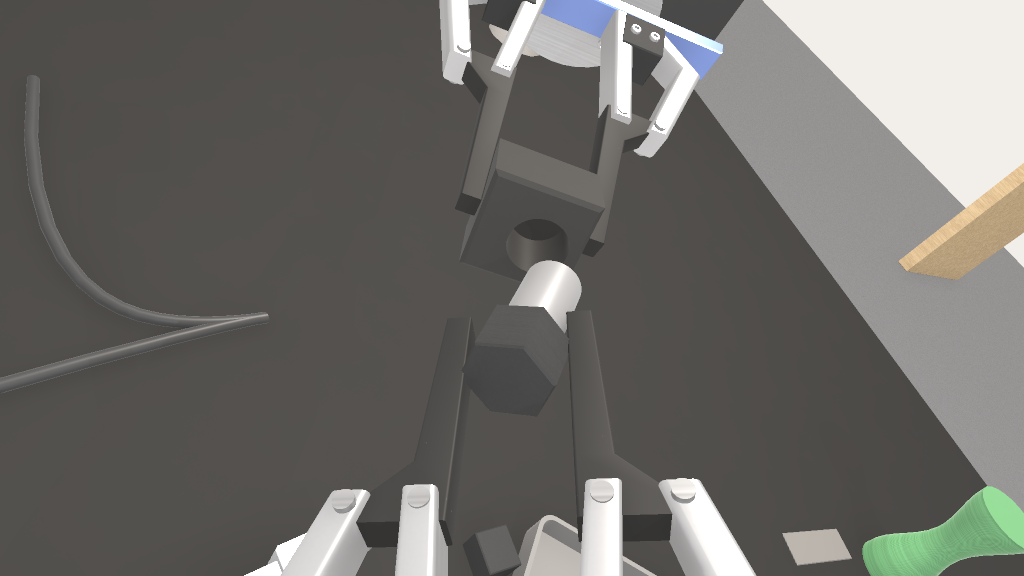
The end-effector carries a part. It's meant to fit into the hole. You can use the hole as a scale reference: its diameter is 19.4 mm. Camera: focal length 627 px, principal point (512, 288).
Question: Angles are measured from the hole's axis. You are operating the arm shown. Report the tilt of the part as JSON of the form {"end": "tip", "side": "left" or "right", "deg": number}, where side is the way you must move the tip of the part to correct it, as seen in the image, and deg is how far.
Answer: {"end": "tip", "side": "left", "deg": 16}

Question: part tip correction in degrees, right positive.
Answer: -16

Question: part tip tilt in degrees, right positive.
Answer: 16

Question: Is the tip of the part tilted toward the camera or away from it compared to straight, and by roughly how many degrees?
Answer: Away from the camera, 2°

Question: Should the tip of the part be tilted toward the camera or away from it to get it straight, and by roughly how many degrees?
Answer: Toward the camera, 2°

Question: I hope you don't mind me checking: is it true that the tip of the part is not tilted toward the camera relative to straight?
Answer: Yes

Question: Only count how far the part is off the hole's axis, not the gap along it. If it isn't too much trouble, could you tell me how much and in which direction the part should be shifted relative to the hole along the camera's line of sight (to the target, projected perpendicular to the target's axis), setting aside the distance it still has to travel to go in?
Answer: 4.1 mm toward the camera

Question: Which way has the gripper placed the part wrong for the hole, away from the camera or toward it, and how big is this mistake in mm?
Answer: Away from the camera, 4.1 mm.

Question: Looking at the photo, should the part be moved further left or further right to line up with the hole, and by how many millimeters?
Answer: Further left, 4.9 mm
